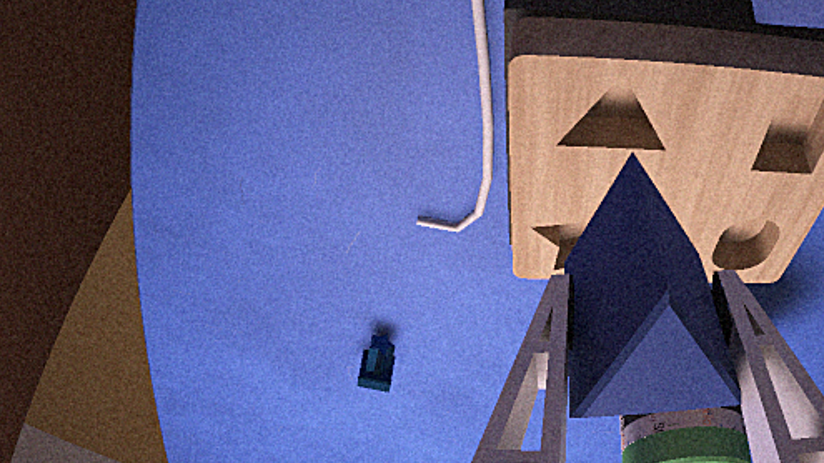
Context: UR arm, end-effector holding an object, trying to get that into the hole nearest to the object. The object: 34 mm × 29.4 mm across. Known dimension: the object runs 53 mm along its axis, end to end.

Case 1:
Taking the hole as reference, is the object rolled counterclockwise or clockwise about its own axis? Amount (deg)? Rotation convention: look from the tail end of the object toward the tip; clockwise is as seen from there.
counterclockwise, 6°

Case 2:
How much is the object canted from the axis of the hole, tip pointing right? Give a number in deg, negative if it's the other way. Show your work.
Tip at [632, 222]
50 mm back along its center line: [662, 370]
If it were straight, that would be at [645, 422]
The difference has a component of 17.3 px right
At about 5.27 px/mm, that's 17.3 / 5.27 = 3.3 mm
Its tail end leans asin(3.3 / 50) = 4° that way, so its tip points left
Answer: -4

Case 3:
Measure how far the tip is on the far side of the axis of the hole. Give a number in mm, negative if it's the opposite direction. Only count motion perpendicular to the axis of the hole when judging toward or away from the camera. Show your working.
Tip at [632, 222], hole at [615, 125]
Gap along the axis ≈ 45.9 mm
Pushed straight in, it lands at [621, 94]
Its miss has a component of 29.6 px towards the camera
Scale that way ≈ 2.43 px/mm
Offset = 29.6 / 2.43 = 12.2 mm
Answer: -12.2

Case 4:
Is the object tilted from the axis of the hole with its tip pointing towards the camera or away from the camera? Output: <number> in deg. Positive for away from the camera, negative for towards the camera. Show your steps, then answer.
If it were straight, the object would be seen about 54° from end-on
It's seen about 32° from end-on
Its tail end leans 54 - 32 = 22° towards the camera, so its tip points away from the camera
Answer: 22

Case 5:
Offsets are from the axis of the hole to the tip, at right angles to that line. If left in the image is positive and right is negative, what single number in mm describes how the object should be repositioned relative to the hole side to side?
+2.5 mm
